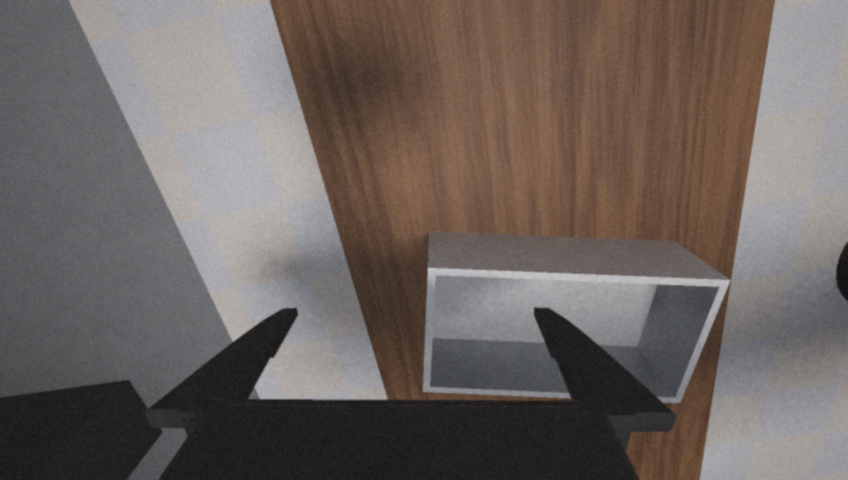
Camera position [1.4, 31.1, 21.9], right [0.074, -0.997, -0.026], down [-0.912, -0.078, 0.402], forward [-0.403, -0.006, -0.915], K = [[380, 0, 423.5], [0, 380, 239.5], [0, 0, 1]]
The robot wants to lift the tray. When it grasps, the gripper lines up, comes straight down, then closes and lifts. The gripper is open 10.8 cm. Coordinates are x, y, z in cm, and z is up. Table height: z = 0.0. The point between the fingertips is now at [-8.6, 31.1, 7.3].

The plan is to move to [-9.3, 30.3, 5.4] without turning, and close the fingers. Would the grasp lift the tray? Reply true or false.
false
